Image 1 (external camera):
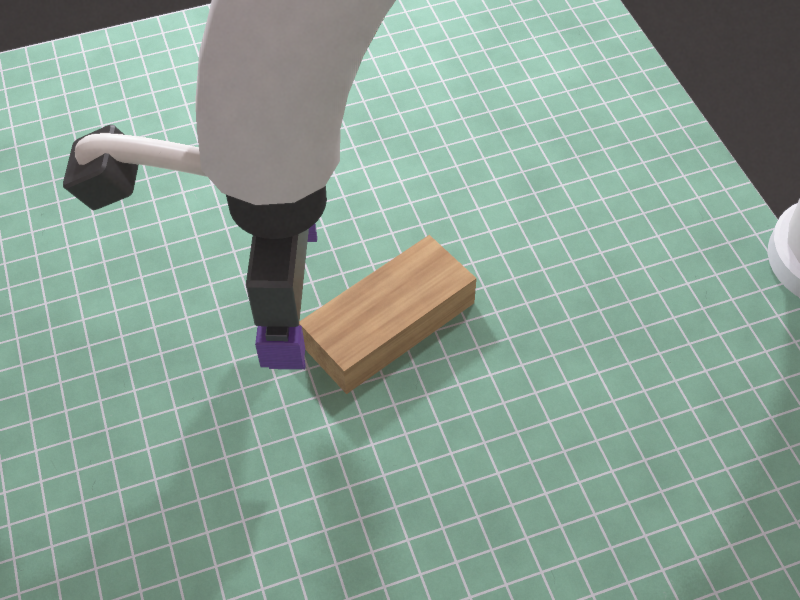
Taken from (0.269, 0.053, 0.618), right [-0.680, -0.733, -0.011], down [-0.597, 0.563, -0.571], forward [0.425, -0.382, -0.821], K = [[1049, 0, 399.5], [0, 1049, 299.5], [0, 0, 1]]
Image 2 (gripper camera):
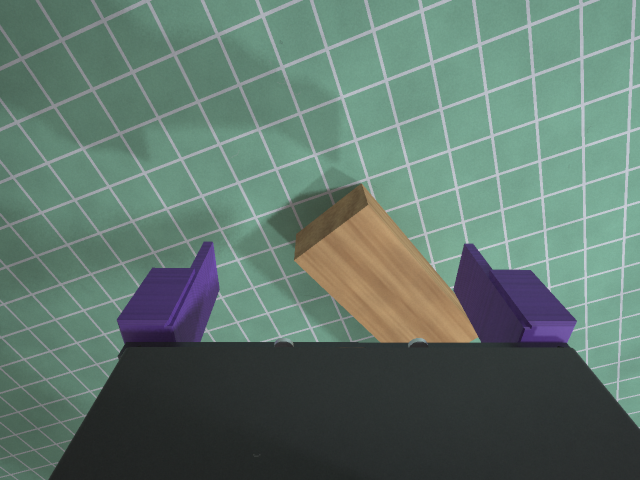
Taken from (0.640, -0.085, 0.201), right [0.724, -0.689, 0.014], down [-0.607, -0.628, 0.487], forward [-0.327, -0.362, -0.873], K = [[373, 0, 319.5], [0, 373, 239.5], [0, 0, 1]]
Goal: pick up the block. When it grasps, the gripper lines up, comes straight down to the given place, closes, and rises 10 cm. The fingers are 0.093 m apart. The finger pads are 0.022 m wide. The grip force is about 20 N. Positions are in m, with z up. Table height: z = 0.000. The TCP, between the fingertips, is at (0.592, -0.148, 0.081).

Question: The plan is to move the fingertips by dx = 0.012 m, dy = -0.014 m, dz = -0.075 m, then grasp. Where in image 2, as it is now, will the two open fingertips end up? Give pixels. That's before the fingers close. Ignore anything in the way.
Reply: (280, 194) and (445, 196)

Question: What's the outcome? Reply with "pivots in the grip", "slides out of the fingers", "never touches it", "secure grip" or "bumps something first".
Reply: slides out of the fingers

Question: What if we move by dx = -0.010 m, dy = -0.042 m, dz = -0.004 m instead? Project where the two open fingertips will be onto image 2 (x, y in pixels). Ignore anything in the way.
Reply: (279, 332) and (488, 332)

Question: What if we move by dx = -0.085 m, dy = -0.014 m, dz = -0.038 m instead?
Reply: (154, 332) and (321, 333)
